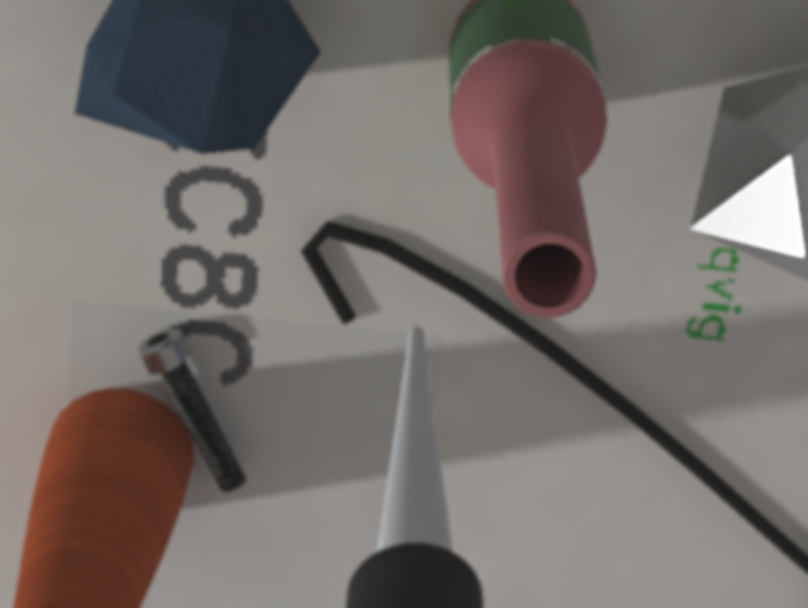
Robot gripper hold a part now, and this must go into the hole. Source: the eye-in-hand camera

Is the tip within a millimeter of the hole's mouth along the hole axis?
no
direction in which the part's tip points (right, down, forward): [-0.02, -0.52, 0.85]
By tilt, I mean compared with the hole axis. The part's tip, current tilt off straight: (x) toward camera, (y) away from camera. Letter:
x
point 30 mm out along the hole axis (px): [561, 369]
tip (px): [416, 332]
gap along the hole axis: 34 mm
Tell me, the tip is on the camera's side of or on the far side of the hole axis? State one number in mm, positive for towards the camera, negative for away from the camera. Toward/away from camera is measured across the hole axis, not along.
+8
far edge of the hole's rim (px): [550, 307]
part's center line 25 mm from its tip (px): [416, 441]
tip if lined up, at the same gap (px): [563, 384]
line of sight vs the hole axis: 23°
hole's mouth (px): [549, 275]
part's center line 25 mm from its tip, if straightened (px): [414, 426]
